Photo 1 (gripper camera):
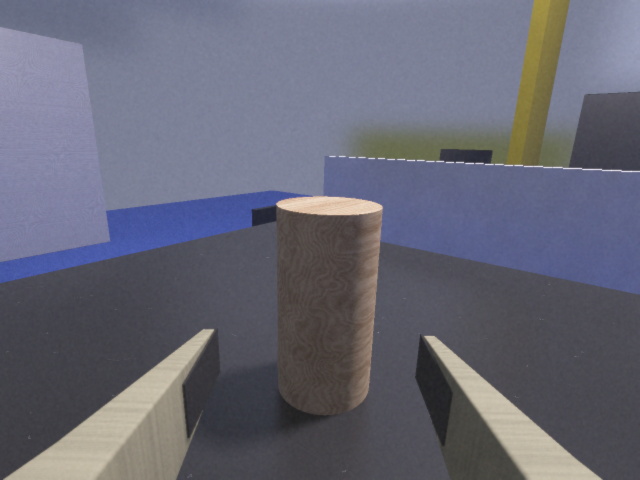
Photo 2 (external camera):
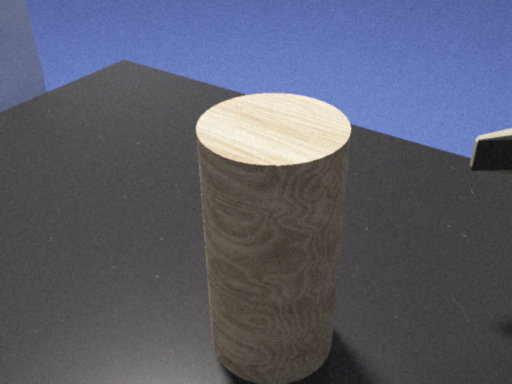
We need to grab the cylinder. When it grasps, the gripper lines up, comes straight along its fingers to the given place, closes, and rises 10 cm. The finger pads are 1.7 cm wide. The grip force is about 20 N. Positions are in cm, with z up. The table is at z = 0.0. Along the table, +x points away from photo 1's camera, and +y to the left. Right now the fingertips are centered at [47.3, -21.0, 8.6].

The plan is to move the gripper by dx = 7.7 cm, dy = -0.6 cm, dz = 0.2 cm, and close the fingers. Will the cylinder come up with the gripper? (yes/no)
no

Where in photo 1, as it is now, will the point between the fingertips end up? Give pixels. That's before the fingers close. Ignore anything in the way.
[330, 268]

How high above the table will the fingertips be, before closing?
8.8 cm
